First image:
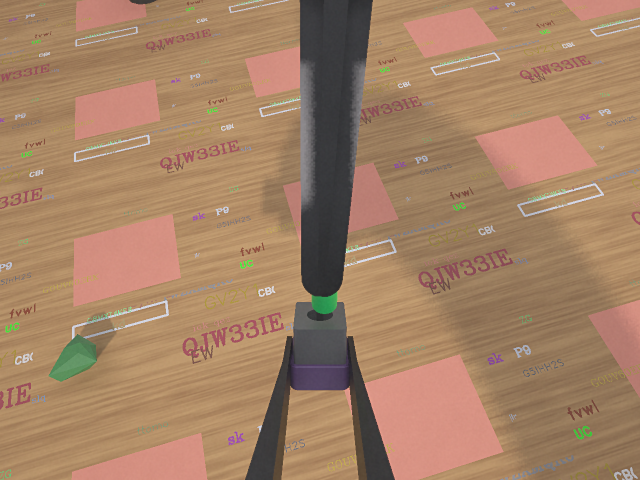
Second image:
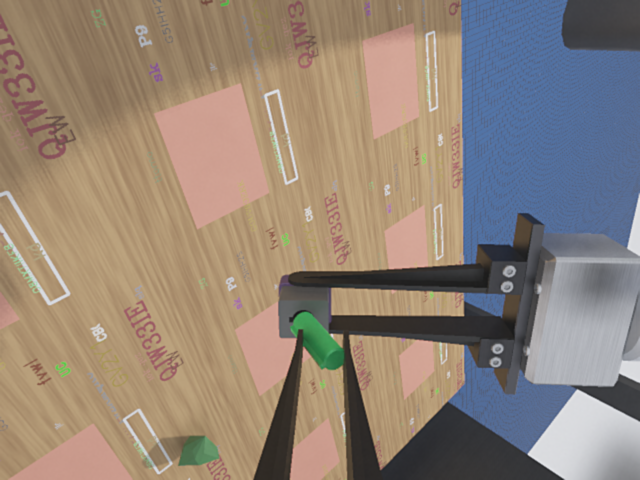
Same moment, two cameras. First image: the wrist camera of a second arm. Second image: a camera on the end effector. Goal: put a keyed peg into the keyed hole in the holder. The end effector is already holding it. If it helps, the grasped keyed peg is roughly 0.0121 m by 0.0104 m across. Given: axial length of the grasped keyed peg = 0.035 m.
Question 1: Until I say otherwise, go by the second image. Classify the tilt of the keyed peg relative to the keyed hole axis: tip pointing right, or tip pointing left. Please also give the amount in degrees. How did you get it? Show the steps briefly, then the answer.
Tip at (302, 321)
30 mm back along its center line: (330, 354)
If it were straight, that would be at (298, 358)
The difference has a component of 31.7 px right
At about 2.41 px/mm, that's 31.7 / 2.41 = 13.2 mm
Its tail end leans asin(13.2 / 30) = 26° that way, so its tip points left
Answer: Left, 26°

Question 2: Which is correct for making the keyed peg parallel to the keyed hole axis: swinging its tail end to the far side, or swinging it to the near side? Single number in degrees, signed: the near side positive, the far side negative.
-3

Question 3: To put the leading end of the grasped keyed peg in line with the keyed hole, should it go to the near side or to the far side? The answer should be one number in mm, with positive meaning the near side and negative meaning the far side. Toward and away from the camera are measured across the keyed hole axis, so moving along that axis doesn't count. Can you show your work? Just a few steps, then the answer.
The second image: tip at (302, 321), keyed hole at (303, 319)
The first image: tip at (324, 304), keyed hole at (319, 314)
Let g be the gap along the axis, d the offset away from the second image's camera, and s the offset to the right in the second image
s ≈ -0.1 mm
In the second image it looks 0.7 mm out along the axis: 0.5 g + 0.87 d = 0.7
In the first image it looks 4.1 mm out along the axis: 0.89 g + 0.05 d - 0.46 s = 4.1
Solving: g = 4.7 mm, d = -1.9 mm
Answer: -1.9

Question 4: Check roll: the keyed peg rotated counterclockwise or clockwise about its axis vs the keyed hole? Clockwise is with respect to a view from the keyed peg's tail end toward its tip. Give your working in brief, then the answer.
Across its tip, its midline runs from (293, 326) to (312, 316)
Matched to the keyed hole, that would run from (292, 323) to (313, 319)
So it's rolled about 18° counterclockwise
Answer: Counterclockwise

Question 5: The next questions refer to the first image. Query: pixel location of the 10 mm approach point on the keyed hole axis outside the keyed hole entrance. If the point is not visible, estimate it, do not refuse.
(319, 292)

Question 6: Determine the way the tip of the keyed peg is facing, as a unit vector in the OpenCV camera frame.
[0.00, 0.72, 0.70]

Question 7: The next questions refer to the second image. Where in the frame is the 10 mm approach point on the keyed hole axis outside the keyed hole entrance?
(302, 330)

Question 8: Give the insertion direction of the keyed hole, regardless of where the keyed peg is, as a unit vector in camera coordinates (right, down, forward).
[0.02, -0.33, 0.94]

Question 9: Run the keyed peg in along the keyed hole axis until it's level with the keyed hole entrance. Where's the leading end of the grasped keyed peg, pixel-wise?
(303, 316)

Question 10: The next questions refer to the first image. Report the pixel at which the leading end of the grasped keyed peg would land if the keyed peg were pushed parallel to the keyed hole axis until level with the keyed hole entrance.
(324, 314)
